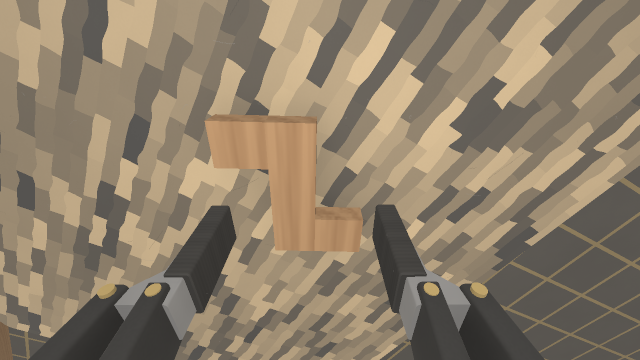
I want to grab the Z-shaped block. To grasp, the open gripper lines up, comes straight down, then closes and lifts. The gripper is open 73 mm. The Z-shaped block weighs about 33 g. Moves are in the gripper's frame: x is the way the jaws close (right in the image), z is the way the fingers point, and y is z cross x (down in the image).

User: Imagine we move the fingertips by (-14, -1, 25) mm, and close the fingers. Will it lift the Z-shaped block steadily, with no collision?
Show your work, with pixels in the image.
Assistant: Open fingertips: (222, 195) and (342, 194)
Their height above the table: 10 mm
Way in: clear.
The fingers overlap it by 4 mm from their tips.
Width at the pads: 26 mm
Once gripped, the pads press on it head-on.
Weight: about 33 g
Center of mass: (294, 189), 2 mm horizontally from the middle of where it's gripped
The pads can hold that.
Answer: Yes.

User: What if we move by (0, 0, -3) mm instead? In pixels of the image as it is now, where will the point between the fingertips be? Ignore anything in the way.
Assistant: (303, 226)

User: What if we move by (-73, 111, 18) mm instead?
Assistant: (219, 319)
